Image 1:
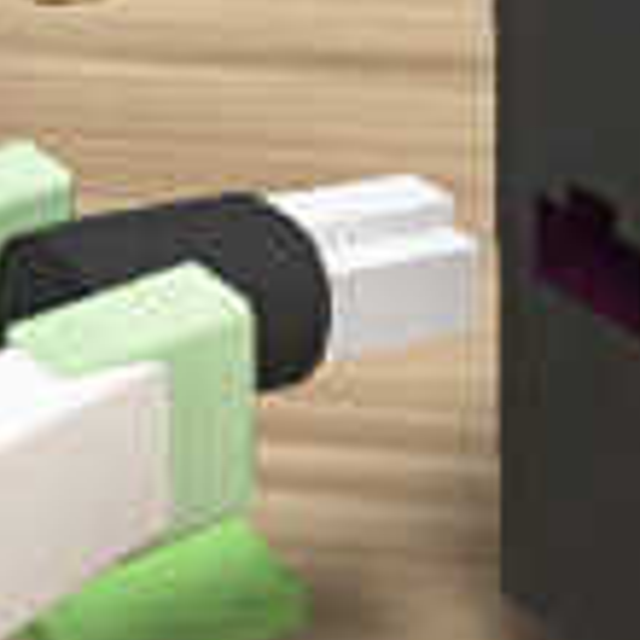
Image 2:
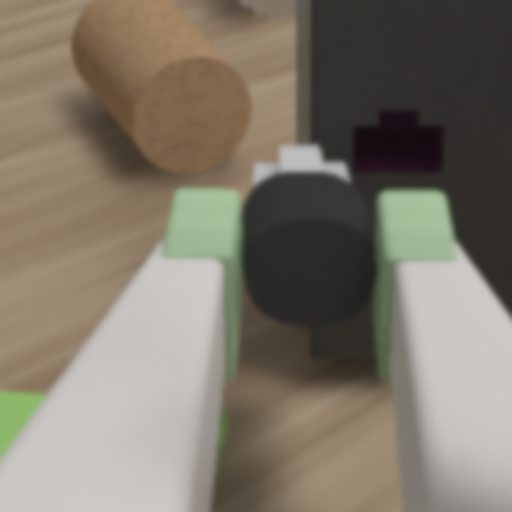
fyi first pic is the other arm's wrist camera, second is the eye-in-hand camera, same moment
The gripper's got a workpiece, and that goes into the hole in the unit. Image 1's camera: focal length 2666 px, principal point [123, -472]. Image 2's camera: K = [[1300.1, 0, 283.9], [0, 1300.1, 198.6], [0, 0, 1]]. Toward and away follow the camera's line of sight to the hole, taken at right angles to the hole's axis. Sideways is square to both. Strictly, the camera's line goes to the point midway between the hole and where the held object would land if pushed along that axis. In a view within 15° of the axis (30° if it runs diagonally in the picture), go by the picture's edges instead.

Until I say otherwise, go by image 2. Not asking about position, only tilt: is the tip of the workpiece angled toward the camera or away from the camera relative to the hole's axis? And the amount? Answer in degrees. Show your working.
If it were straight, the workpiece would be seen about 25° from end-on
It's seen about 15° from end-on
Its rear end leans 25 - 15 = 10° toward the camera, so its tip points away from the camera
Answer: away, 10°

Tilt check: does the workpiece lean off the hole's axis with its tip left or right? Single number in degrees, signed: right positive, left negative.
-3

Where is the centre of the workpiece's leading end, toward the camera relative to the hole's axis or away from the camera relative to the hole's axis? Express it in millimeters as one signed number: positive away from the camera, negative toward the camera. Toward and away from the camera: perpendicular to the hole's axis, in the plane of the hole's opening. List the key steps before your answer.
Image 2: tip at [298, 187], hole at [398, 149]
Image 1: tip at [425, 256], hole at [591, 265]
Let g be the gap along the axis, d the offset away from image 2's camera, and s the offset to the right in image 2
s ≈ -13.3 mm
In image 2 it looks 3.0 mm out along the axis: 0.41 g + 0.91 d + 0.09 s = 3.0
In image 1 it looks 11.3 mm out along the axis: 0.81 g + 0.31 d - 0.5 s = 11.3
Solving: g = 4.8 mm, d = 2.4 mm
Answer: +2.4

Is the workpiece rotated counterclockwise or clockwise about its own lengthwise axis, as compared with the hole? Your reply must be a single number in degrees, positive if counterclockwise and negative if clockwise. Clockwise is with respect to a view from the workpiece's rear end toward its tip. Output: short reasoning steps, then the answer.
Across its tip, its midline runs from [253, 187] to [343, 187]
Matched to the hole, that would run from [253, 188] to [343, 186]
So it's rolled about 1° clockwise
Answer: -1

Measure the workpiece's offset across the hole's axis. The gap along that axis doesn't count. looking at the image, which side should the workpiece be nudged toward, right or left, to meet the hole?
right

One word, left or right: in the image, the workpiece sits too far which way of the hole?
left
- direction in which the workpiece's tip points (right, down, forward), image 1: [0.81, 0.02, 0.58]
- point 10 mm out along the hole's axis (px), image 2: [402, 181]
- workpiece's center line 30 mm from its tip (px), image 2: [309, 259]
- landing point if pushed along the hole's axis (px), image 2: [299, 172]
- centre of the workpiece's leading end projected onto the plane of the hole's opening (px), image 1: [474, 238]

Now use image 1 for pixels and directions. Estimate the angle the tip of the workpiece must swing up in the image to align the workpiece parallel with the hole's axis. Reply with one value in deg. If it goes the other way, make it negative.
+7

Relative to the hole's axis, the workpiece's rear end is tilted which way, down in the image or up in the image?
up

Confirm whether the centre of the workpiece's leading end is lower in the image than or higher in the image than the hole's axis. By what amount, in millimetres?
higher, 4.8 mm
